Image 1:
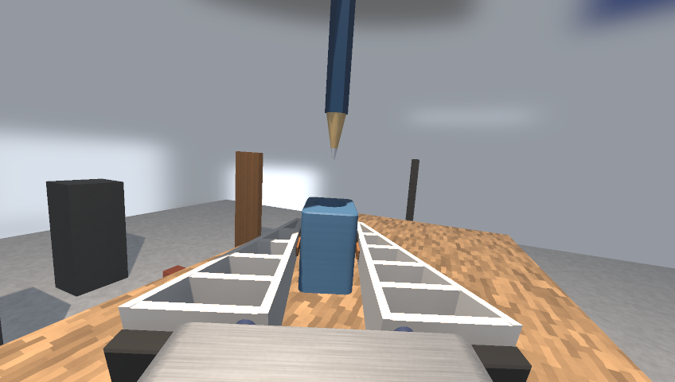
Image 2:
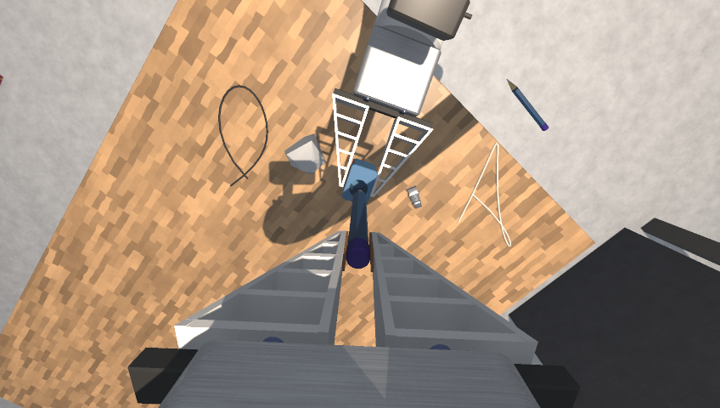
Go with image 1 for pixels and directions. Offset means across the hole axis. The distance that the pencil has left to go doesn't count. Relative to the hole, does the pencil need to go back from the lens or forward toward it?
Back from the lens, 5 mm.

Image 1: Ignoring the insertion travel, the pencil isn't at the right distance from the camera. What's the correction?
Move it farther from the camera.

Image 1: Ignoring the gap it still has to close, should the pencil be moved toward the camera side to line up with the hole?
No
